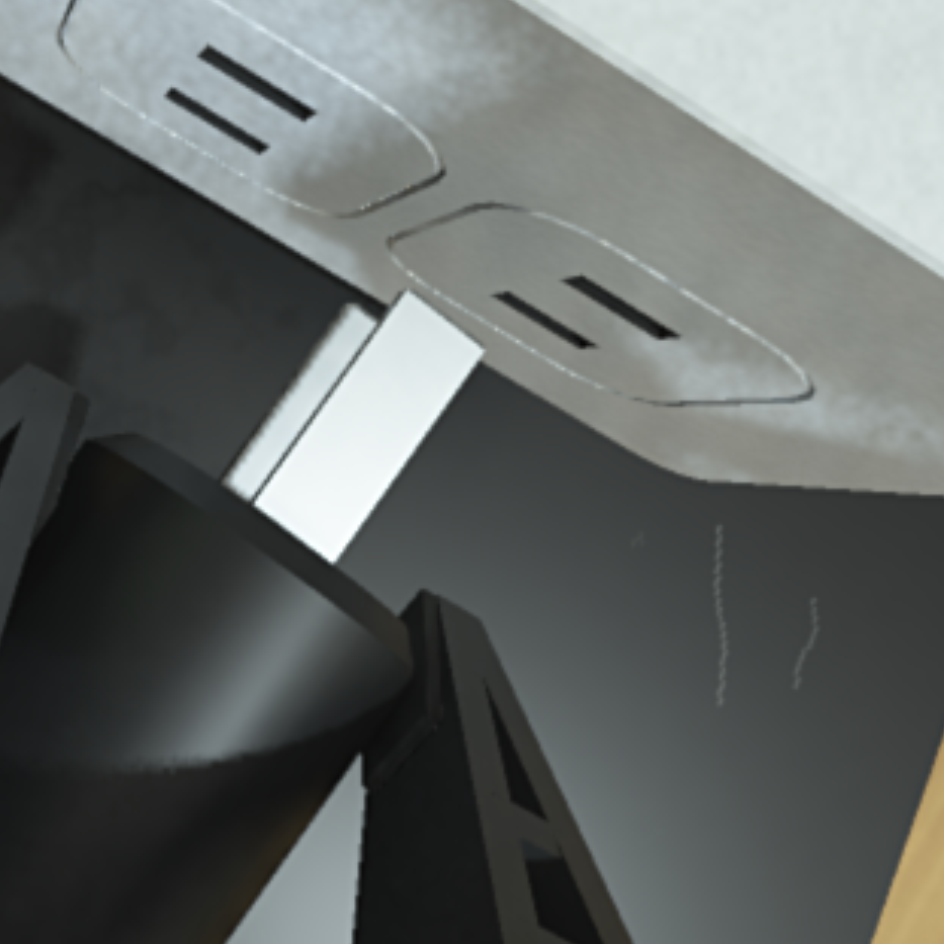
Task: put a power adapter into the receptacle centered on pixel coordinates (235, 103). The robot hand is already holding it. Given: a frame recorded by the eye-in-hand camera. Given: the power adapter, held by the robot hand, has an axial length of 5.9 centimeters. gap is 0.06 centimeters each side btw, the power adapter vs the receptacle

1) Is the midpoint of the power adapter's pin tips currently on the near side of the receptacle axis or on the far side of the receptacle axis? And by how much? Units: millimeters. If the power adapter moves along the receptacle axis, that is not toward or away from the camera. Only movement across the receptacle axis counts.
2 mm to the near side
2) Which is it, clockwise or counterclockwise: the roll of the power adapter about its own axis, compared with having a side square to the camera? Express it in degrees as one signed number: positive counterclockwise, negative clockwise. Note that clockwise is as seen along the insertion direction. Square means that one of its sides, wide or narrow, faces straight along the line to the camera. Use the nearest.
-13
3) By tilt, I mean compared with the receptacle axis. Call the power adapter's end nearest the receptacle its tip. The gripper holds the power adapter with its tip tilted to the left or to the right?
The tip is tilted to the right.
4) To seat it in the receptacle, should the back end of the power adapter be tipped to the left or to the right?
right
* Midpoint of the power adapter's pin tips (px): (413, 321)
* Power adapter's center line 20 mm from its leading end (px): (239, 564)
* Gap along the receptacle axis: 8 mm
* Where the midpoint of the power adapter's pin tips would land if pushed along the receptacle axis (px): (469, 219)
